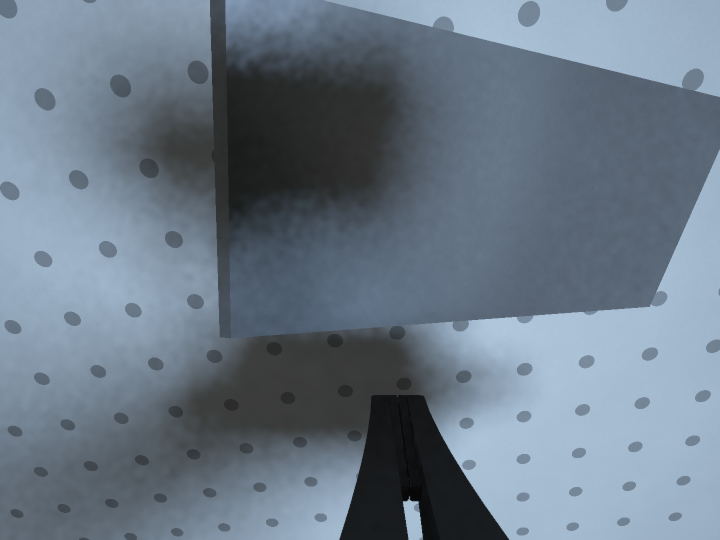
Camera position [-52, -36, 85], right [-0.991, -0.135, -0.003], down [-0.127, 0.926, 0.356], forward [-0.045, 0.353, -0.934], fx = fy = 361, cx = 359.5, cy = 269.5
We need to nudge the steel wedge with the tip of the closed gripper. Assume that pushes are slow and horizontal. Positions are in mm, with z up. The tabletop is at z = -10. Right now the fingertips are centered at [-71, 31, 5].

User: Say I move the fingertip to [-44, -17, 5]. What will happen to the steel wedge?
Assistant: It slides, and turns clockwise by about 20° (seen from above).

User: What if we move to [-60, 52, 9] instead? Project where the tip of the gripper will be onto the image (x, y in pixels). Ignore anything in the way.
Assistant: [345, 464]
